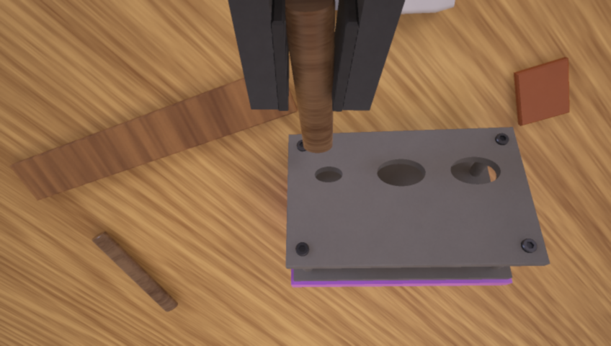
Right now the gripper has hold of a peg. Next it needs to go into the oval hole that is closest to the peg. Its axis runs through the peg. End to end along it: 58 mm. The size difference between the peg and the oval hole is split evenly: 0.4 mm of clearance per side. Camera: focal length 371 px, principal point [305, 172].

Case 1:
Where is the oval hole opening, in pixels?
[328, 174]
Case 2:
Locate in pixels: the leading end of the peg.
[318, 145]
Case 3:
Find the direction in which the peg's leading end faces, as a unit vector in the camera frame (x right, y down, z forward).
[0.06, 0.36, 0.93]
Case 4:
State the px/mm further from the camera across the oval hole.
2.6
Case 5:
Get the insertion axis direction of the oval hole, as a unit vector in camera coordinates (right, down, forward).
[0.07, 0.42, 0.91]
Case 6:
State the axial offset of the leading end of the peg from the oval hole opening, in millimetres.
17.1
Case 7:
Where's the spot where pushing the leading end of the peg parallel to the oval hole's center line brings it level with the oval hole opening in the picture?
[319, 168]
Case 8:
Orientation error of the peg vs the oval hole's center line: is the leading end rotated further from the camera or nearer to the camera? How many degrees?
4° further
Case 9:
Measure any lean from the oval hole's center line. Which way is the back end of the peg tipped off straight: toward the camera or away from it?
The back end is tipped toward the camera.
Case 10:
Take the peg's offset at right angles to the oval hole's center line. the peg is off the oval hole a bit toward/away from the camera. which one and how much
away, 2.4 mm
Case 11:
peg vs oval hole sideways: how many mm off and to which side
3.1 mm, left
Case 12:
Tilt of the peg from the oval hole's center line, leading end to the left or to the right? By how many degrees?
0°
